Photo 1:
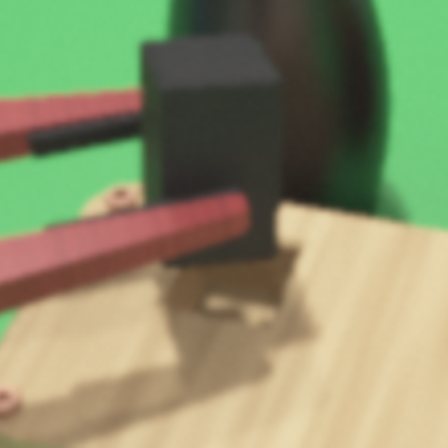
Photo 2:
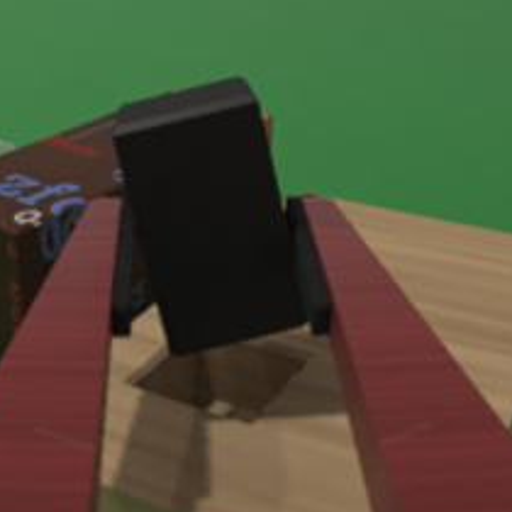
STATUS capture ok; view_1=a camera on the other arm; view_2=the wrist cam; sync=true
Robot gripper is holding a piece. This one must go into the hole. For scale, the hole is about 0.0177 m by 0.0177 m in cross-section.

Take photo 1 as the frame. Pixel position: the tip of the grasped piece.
(208, 240)
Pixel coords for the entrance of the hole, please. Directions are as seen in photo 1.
(231, 273)
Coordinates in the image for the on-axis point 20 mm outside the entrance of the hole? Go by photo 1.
(217, 178)
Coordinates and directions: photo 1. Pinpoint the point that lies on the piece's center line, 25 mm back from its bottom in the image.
(209, 87)
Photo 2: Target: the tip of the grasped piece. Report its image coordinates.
(236, 319)
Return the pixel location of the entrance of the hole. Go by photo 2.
(221, 368)
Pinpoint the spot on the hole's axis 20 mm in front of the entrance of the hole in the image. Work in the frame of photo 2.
(224, 238)
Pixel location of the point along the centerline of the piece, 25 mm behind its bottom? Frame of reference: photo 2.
(190, 137)
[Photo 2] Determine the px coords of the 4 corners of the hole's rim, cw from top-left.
(131, 381), (196, 323), (307, 355), (250, 420)
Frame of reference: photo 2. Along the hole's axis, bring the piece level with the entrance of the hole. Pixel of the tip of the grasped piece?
(233, 380)
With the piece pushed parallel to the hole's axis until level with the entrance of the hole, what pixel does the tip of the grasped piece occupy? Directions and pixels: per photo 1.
(215, 283)
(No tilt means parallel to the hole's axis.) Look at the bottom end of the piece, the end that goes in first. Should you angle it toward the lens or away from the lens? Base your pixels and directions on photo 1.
away
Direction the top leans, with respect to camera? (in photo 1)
Away from the camera.
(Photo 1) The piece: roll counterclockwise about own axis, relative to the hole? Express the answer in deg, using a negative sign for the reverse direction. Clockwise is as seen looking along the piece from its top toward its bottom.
33
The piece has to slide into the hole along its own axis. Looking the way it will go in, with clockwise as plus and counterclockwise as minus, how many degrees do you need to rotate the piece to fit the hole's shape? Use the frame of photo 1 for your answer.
+33°
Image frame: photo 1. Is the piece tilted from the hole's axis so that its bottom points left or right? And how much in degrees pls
left, 8 degrees
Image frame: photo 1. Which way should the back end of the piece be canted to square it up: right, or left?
It should be canted left.
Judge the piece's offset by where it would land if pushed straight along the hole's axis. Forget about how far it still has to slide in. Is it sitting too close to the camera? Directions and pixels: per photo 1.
Yes
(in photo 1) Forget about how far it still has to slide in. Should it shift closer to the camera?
No
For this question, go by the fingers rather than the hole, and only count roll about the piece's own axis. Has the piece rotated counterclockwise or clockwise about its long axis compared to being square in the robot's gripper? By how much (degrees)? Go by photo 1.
counterclockwise, 1 degree
